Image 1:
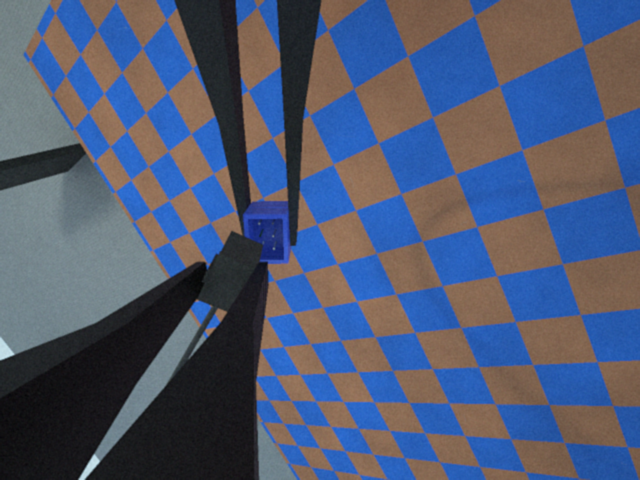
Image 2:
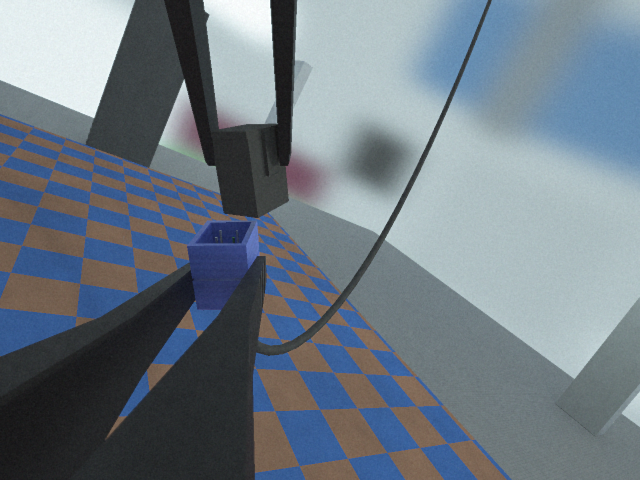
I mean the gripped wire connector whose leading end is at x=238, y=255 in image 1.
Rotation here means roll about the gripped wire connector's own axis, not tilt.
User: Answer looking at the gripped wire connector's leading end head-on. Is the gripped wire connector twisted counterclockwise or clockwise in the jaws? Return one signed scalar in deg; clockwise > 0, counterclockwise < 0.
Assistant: -27.9
